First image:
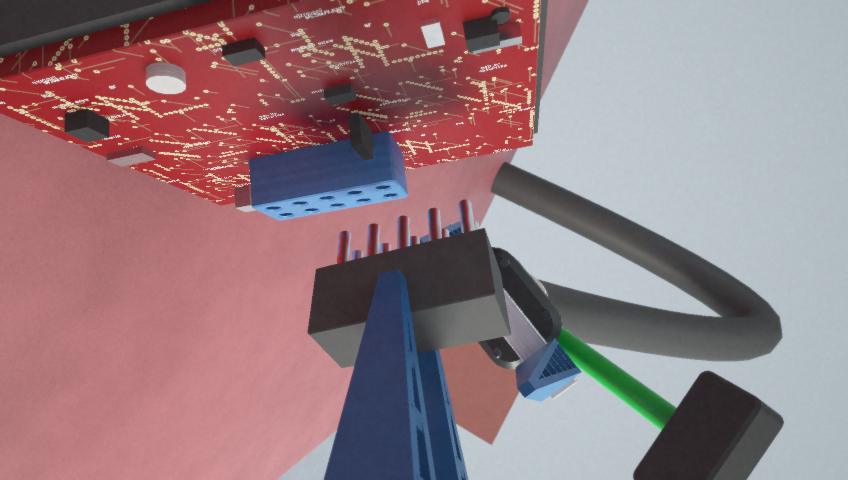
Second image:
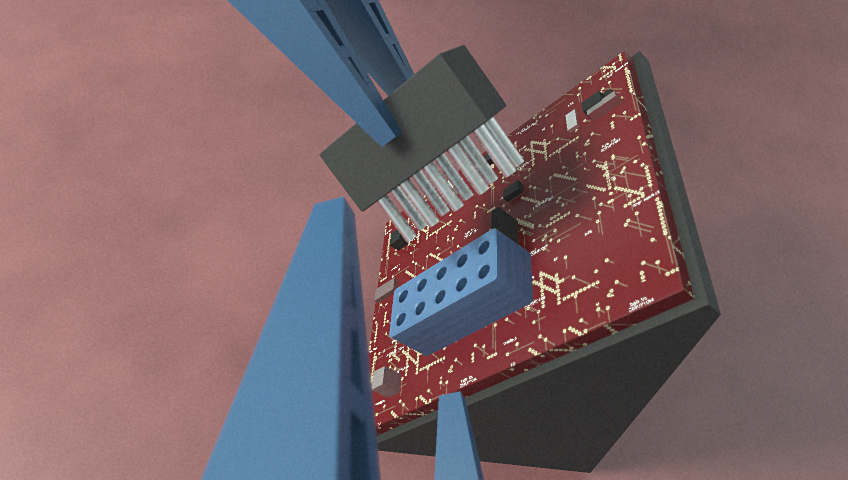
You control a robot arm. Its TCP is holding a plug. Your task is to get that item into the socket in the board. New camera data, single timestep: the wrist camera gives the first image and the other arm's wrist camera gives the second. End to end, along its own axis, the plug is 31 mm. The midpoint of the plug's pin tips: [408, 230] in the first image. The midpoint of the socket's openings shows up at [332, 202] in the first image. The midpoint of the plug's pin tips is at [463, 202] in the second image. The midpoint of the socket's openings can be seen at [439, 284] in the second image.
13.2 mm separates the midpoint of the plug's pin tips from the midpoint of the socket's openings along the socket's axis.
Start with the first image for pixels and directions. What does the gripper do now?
Swing the plug's rear end 7° to the right and 30° further from the camera, pivoting on its leading end. Turn it 5° clockwise, as seen from its rear end. Move the plug 19.5 mm to the left and 12.3 mm further from the camera. Then slide it straight in.
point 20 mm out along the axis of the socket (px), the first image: [339, 272]
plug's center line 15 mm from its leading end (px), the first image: [409, 276]
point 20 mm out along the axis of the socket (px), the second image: [383, 249]
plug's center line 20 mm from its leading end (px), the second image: [416, 137]
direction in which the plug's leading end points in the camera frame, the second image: [0.59, 0.80, 0.10]
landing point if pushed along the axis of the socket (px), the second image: [499, 228]
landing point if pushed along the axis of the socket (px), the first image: [402, 181]
